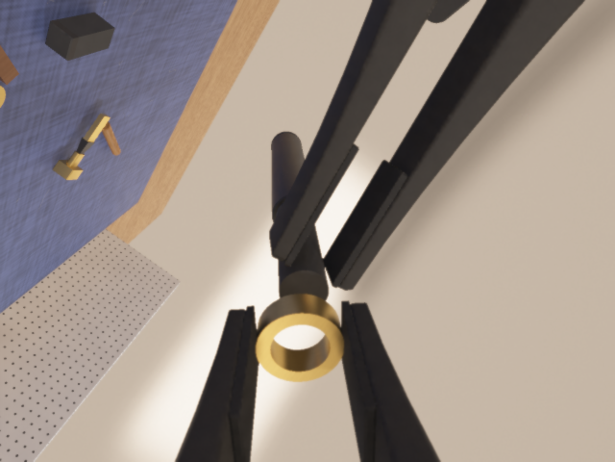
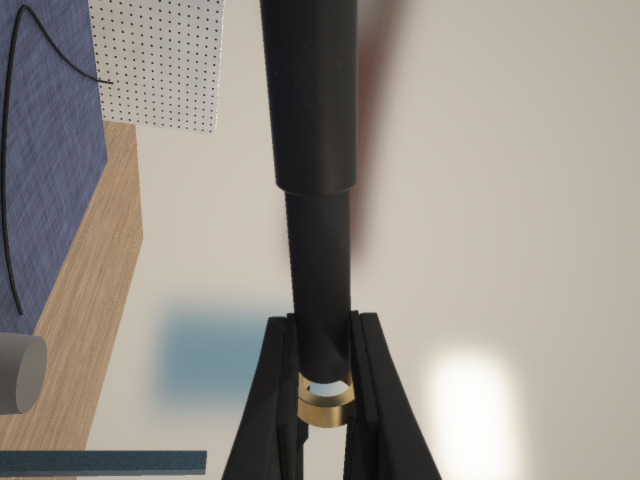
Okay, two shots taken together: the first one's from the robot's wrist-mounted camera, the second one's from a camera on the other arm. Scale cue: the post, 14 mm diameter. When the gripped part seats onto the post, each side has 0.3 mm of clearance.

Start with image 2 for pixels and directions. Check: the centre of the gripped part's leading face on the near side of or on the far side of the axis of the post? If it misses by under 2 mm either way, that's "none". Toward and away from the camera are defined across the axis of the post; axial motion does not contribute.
far side
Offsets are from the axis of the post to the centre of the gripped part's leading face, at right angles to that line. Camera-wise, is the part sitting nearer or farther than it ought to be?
farther
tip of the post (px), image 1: (303, 292)
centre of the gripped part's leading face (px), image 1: (298, 327)
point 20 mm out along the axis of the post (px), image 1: (309, 340)
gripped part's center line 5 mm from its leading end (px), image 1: (299, 340)
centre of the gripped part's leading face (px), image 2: (327, 376)
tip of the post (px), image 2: (324, 364)
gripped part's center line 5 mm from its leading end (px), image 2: (327, 389)
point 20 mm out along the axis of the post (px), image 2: (327, 417)
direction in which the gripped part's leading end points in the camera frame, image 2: [-0.04, -0.88, -0.48]
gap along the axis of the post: 9 mm
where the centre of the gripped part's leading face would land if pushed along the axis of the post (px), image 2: (326, 351)
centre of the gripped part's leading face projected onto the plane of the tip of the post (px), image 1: (296, 306)
